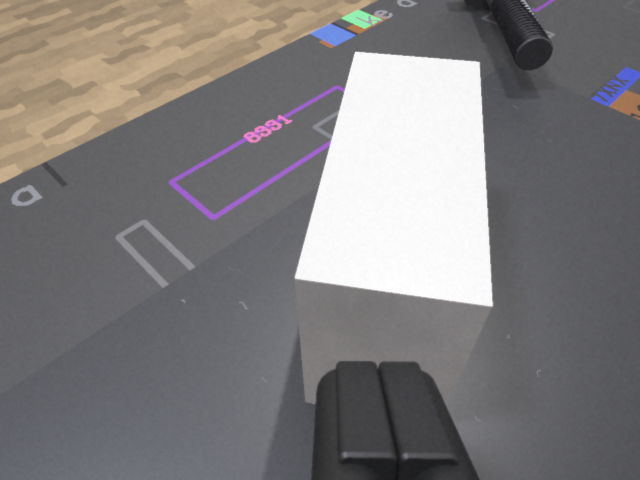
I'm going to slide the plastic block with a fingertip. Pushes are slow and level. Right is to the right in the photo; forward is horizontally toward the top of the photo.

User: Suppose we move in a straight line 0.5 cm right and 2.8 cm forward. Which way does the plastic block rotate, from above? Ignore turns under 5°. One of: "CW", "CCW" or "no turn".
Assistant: no turn
